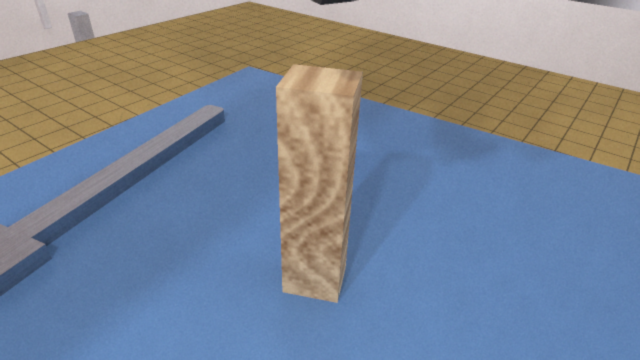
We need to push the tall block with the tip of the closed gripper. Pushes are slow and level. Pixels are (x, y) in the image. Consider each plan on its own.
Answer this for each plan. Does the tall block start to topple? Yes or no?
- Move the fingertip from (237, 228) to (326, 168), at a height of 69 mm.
Yes
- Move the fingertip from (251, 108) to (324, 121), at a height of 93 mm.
Yes
